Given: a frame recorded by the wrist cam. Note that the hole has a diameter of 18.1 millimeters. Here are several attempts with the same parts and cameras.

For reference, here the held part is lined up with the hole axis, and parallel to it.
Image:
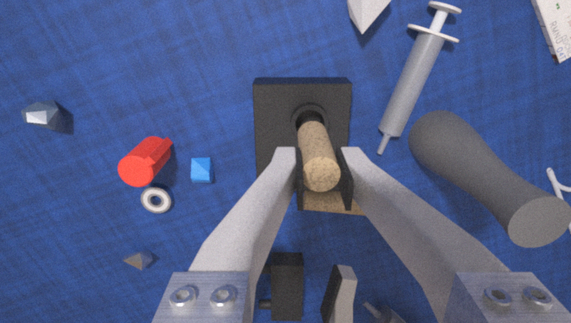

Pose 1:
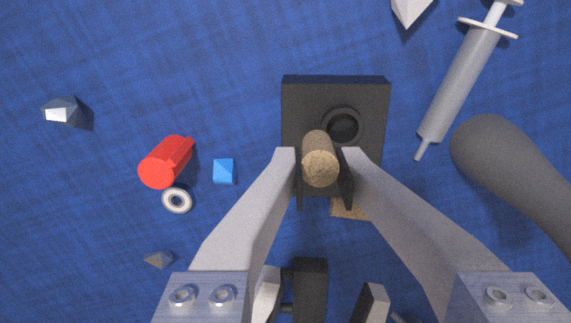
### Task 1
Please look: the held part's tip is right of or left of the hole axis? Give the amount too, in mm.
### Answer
15.5 mm left
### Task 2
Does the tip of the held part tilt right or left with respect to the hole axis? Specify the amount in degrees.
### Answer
2° left
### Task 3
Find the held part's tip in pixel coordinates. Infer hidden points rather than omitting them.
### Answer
(316, 144)
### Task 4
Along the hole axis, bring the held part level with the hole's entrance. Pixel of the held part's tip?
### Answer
(316, 141)
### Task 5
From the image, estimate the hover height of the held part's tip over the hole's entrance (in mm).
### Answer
3.3

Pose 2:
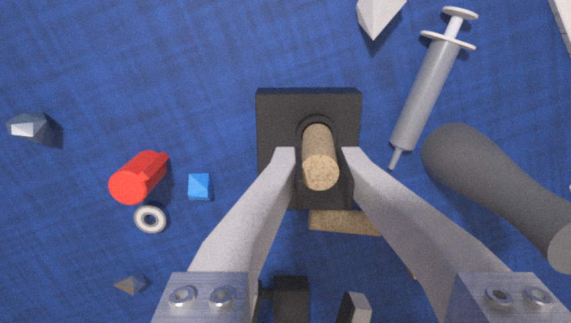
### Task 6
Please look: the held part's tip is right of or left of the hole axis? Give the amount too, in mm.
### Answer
0.0 mm
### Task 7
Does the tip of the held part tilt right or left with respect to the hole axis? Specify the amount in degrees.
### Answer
4° right
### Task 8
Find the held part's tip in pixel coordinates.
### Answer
(317, 138)
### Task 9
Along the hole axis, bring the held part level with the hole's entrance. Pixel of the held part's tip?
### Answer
(317, 136)
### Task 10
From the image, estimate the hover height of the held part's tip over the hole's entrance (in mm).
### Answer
2.3

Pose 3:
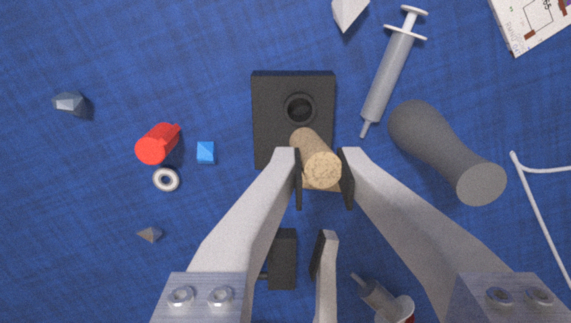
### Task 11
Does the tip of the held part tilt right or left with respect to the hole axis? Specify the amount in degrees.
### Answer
7° left
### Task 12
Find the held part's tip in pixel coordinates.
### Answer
(304, 141)
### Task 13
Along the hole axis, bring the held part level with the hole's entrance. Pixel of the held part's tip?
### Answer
(299, 113)
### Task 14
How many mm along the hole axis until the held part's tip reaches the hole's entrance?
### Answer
Can't tell exactly from this far: about 51 to 77 mm. A closer look would settle it.
